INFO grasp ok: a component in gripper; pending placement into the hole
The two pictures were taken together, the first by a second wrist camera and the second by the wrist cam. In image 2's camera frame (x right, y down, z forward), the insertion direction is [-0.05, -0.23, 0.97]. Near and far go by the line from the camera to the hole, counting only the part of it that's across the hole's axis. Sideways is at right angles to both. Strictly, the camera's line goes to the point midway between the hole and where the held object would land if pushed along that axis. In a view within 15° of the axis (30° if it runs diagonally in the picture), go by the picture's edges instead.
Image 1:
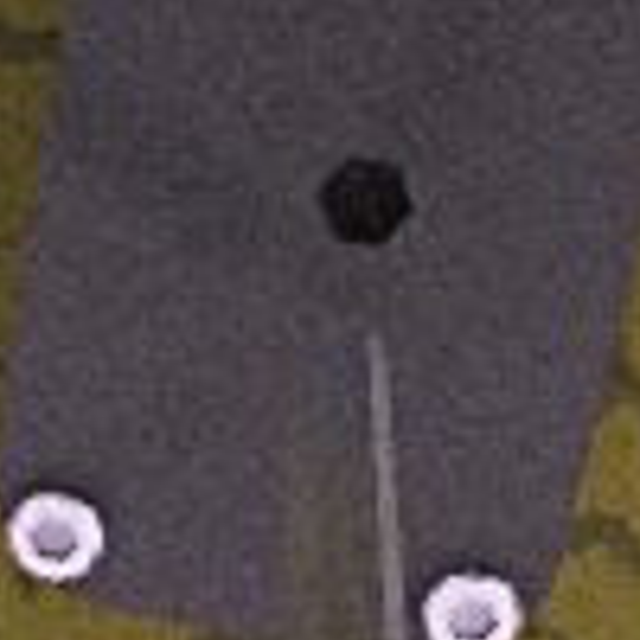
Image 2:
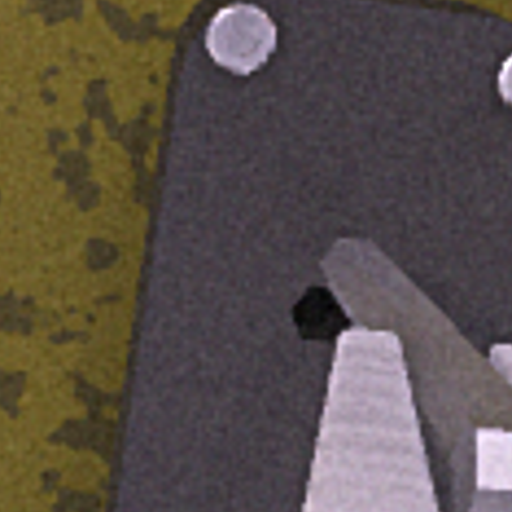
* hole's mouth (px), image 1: [364, 201]
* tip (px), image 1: [336, 349]
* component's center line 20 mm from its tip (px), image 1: [339, 478]
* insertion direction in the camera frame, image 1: [0.17, -0.30, 0.94]
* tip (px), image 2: [351, 267]
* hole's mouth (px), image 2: [321, 314]
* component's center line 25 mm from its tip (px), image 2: [390, 314]
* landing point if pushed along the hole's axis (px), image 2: [336, 241]
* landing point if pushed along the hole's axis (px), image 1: [338, 313]

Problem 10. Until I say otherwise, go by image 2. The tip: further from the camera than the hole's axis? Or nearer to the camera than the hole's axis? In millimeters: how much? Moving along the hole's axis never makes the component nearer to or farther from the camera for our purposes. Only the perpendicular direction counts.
nearer, 6 mm

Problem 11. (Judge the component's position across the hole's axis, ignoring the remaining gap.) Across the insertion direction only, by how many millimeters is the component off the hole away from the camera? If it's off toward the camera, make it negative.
-6 mm

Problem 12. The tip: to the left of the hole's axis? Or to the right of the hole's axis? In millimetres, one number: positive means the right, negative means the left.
5

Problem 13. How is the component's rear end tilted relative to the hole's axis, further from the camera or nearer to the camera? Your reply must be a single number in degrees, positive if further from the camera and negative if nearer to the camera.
-7

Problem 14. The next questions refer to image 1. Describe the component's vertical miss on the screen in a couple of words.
Too far down

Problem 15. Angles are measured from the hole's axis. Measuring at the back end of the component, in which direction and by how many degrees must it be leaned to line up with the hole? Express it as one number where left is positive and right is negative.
+2°

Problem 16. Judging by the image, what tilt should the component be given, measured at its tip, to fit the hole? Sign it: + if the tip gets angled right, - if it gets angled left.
2°

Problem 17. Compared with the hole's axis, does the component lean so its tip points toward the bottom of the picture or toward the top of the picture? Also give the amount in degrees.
up, 7°

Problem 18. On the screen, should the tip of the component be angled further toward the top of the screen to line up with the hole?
No
